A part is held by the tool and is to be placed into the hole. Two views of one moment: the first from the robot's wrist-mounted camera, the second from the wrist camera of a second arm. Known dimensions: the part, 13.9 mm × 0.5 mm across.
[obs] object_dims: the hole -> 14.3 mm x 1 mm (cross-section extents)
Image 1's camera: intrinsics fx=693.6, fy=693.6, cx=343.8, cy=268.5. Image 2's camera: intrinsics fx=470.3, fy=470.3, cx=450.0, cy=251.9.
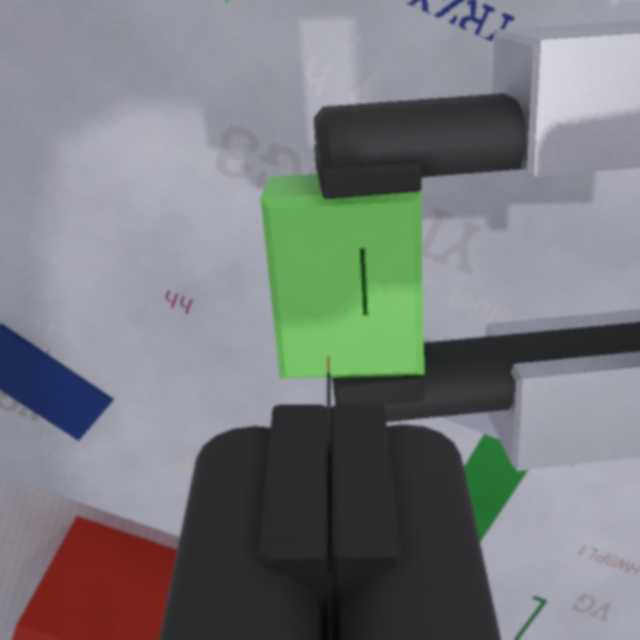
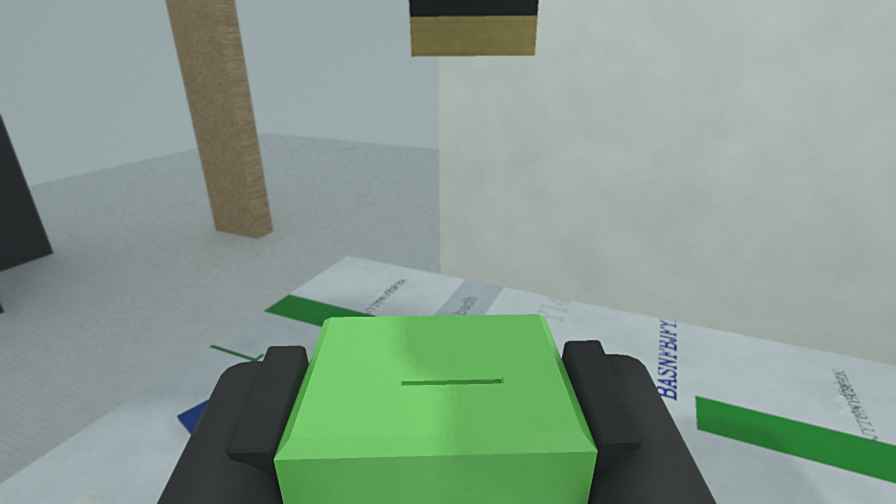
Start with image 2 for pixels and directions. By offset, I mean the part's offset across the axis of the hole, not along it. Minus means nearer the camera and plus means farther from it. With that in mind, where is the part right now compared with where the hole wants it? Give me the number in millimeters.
+4.8 mm
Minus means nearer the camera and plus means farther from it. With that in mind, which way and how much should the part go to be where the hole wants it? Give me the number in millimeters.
-4.8 mm
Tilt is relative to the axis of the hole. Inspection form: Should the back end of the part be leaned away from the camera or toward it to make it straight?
The back end should be leaned 3° away from the camera.
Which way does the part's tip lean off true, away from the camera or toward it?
Away
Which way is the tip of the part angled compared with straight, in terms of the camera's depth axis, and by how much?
Away from the camera, 3°
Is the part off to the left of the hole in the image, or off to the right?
It's off to the right.
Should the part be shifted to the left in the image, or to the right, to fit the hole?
It should be shifted to the left.
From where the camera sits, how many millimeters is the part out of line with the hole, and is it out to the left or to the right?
2.1 mm, to the right
